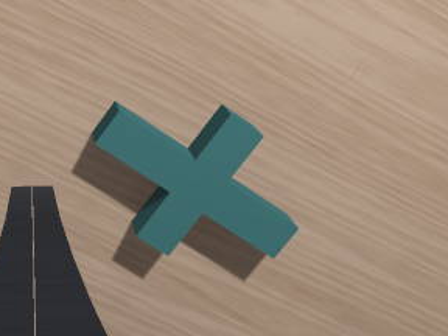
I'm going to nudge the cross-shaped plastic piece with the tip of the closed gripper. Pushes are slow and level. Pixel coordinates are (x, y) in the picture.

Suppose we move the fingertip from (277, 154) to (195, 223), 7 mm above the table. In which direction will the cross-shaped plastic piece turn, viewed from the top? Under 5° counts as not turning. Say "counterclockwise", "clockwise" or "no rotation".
clockwise
